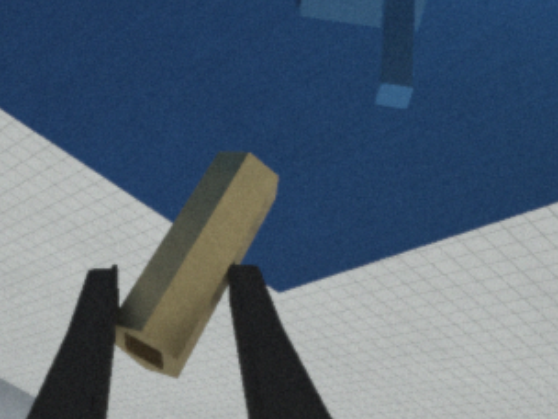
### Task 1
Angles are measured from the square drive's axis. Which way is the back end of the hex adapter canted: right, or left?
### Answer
It's canted left.
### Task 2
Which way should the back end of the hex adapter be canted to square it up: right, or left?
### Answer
It should be canted right.
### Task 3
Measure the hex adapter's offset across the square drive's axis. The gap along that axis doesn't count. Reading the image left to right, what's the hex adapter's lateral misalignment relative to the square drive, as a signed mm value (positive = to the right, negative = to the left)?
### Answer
-25.3 mm
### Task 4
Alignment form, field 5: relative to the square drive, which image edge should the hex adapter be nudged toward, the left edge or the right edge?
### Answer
Right edge
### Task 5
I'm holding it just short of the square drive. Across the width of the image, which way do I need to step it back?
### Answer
To the right.
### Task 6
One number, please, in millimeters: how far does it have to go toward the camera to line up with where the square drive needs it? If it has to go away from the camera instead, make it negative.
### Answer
-3.6 mm
